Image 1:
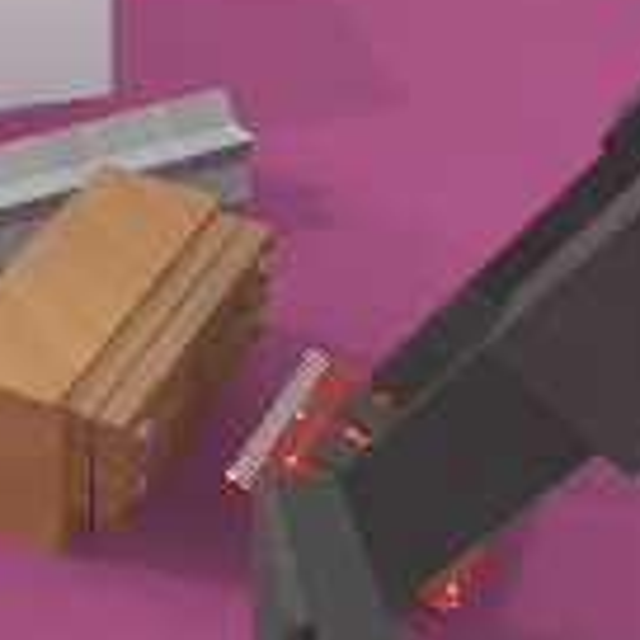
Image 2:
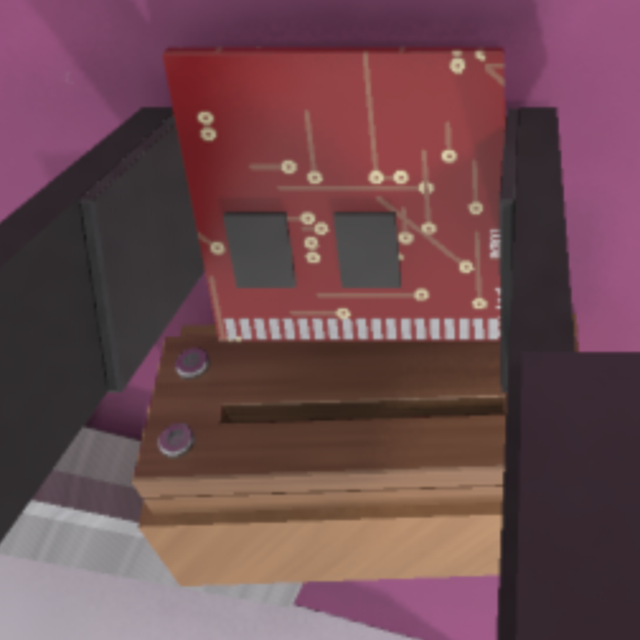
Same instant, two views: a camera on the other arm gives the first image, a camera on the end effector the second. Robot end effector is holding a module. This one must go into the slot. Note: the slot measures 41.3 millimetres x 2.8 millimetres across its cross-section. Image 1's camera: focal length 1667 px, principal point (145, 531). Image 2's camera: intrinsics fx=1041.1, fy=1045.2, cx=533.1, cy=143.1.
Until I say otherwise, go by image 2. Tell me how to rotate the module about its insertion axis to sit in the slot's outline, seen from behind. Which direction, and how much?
Counterclockwise, 2 degrees

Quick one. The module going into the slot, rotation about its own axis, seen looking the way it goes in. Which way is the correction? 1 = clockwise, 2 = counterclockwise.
2

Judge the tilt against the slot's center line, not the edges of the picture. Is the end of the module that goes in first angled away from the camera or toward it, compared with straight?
toward

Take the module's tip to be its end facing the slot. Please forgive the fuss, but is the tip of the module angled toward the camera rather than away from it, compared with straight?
Yes

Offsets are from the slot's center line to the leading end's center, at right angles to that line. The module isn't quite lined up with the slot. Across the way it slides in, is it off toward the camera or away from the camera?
away

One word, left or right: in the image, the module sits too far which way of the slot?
right
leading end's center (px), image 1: (268, 410)
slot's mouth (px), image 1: (201, 365)
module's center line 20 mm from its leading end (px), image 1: (366, 471)
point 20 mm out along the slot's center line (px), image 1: (308, 400)
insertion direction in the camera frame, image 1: [-0.90, -0.32, 0.29]
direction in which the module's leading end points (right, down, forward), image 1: [-0.84, -0.53, 0.06]
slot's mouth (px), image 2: (363, 409)
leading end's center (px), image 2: (364, 337)
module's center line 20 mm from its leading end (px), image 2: (351, 217)
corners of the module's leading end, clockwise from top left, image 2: (223, 334), (508, 333), (507, 341), (220, 341)
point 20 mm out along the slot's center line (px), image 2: (344, 336)
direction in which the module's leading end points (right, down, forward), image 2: [0.00, 0.87, 0.50]
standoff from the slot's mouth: 14 mm
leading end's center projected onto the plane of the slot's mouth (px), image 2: (376, 386)
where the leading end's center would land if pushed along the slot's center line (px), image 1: (196, 387)
